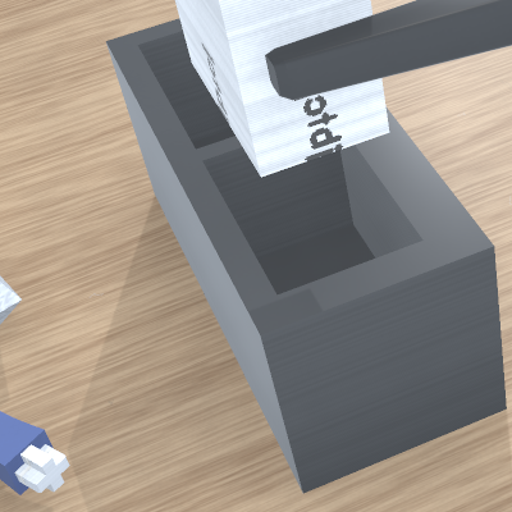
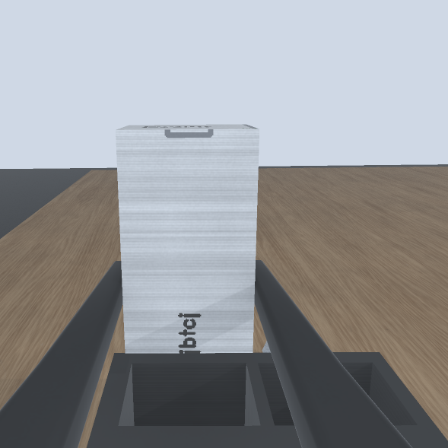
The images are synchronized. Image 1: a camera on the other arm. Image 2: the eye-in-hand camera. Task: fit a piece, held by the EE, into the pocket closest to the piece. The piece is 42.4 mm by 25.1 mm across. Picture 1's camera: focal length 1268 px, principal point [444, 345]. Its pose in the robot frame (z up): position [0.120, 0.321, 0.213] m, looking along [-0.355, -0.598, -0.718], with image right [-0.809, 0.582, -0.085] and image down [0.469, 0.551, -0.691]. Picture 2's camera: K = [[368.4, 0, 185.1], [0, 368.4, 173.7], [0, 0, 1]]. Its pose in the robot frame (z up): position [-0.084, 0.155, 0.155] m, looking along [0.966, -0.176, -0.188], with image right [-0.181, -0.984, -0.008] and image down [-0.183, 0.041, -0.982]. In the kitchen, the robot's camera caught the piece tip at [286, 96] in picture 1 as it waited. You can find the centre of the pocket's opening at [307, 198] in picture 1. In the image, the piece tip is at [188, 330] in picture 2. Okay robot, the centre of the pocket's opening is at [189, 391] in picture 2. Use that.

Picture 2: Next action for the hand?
It's lined up and straight, so slide it straight in.

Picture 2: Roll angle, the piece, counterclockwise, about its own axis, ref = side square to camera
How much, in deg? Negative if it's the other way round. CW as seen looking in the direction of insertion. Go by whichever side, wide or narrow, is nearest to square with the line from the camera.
0.0
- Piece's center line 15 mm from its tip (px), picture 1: [271, 28]
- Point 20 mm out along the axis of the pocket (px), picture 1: [291, 119]
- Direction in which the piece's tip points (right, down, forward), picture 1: [0.08, 0.69, 0.72]
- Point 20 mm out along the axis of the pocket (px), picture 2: [188, 343]
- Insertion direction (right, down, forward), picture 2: [0.01, 0.98, 0.19]
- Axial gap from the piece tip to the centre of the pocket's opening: 25.4 mm
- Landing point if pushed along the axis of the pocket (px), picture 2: [189, 391]
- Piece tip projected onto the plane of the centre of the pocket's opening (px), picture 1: [307, 198]

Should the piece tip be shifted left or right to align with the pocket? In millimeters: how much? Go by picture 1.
0.0 mm
